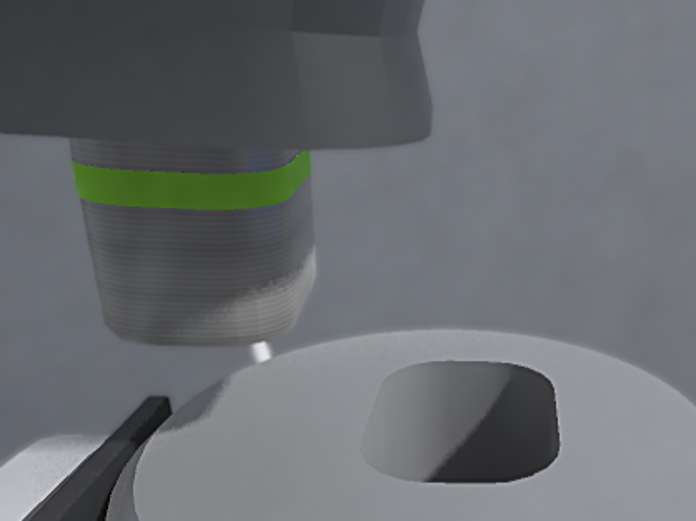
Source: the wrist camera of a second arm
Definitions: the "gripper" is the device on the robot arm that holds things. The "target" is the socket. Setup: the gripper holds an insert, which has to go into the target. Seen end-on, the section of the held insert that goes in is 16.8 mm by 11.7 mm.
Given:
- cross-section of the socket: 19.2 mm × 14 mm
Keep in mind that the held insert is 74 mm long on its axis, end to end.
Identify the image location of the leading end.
(221, 302)
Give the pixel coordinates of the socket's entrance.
(464, 413)
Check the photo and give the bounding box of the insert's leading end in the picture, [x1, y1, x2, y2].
[112, 267, 312, 346]
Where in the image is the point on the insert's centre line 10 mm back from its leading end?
(204, 152)
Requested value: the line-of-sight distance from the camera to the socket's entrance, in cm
5.8 cm
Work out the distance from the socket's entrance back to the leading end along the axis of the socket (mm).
8
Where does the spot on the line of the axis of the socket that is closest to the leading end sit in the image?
(464, 307)
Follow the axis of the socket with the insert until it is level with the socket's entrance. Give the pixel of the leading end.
(238, 410)
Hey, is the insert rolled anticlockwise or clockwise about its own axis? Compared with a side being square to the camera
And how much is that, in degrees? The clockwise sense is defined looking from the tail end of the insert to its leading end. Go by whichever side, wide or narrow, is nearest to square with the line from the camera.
16° clockwise
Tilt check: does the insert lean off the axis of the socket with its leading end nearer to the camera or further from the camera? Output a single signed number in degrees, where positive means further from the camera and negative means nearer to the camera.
0
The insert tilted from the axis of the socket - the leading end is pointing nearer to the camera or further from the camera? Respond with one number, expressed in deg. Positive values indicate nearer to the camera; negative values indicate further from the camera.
0
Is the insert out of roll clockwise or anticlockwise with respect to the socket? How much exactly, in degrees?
5° anticlockwise
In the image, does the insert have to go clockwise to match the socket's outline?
Yes.
